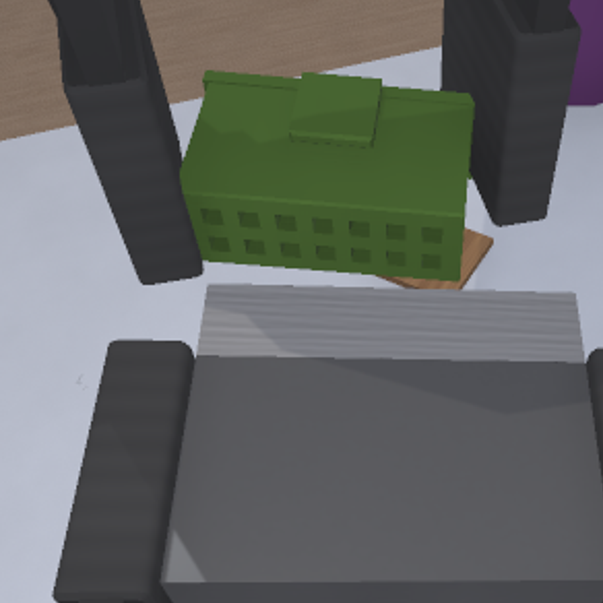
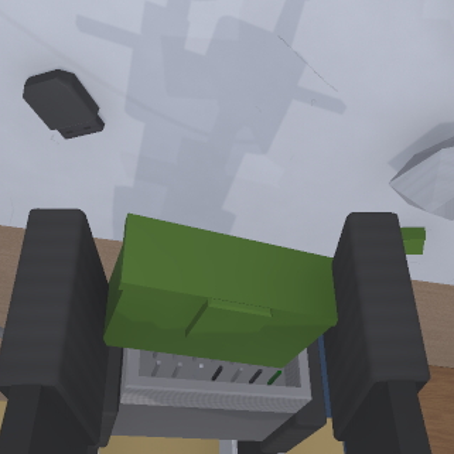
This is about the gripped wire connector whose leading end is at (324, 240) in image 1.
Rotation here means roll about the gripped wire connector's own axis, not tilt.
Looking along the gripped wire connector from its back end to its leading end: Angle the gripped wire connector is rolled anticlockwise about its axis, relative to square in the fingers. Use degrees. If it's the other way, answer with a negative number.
0
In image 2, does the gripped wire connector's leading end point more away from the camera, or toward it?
away
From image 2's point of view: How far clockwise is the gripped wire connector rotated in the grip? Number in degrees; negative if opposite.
0
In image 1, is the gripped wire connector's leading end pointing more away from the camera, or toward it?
toward
